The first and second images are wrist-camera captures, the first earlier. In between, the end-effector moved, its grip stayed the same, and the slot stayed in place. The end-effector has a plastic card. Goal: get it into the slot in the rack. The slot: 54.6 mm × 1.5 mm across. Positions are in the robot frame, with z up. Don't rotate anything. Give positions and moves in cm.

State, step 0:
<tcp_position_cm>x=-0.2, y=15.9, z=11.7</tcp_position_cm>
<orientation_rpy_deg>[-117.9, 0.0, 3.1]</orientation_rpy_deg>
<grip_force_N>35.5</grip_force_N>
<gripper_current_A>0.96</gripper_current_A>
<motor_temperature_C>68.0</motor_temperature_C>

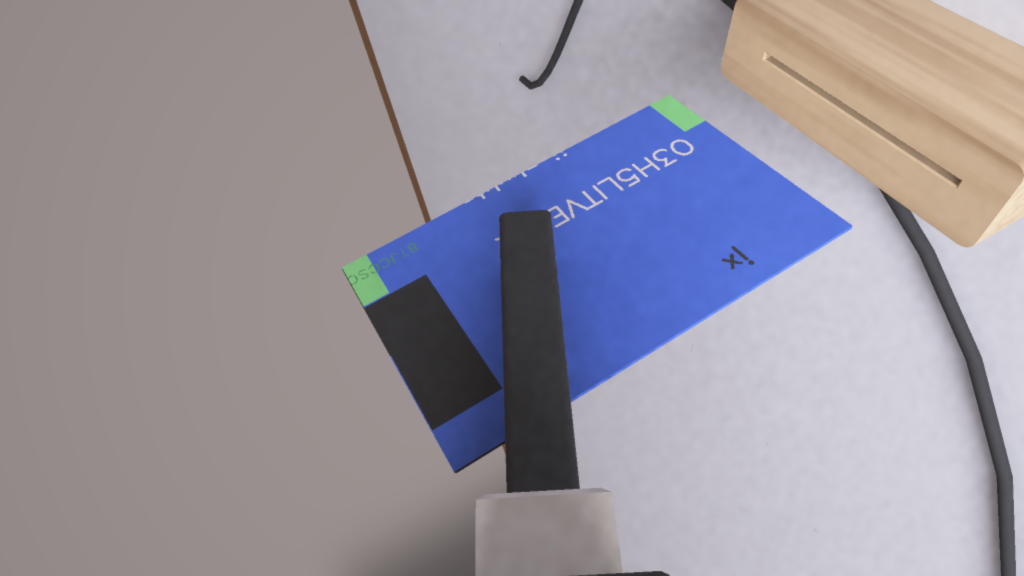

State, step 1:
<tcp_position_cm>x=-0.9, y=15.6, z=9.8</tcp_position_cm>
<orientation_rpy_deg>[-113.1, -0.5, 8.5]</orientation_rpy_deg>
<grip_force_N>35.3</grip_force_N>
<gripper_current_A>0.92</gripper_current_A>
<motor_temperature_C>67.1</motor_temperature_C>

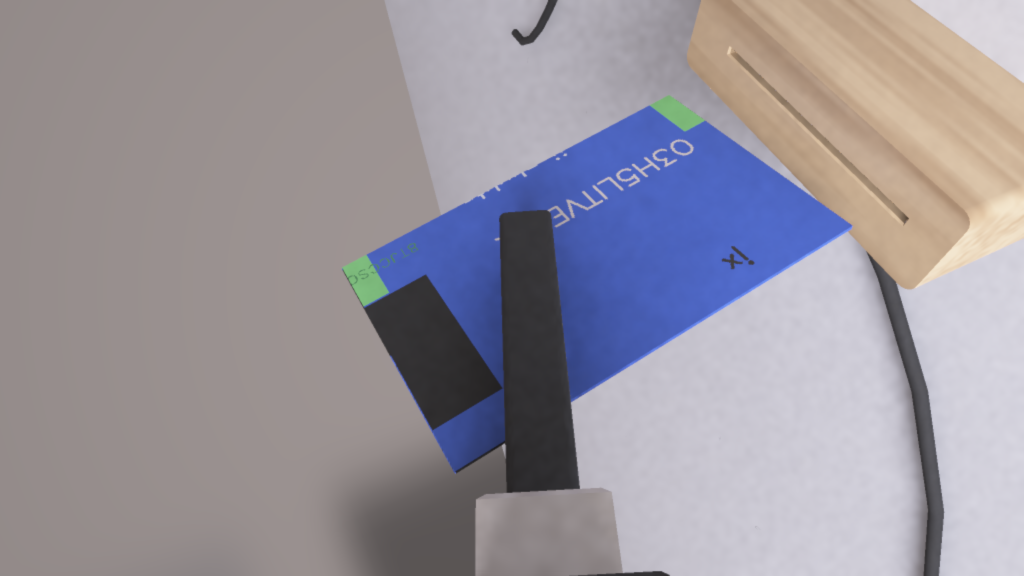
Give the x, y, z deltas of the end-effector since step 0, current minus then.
x=-0.7, y=-0.3, z=-1.9
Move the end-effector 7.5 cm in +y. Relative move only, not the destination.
x=0.0, y=7.5, z=0.0
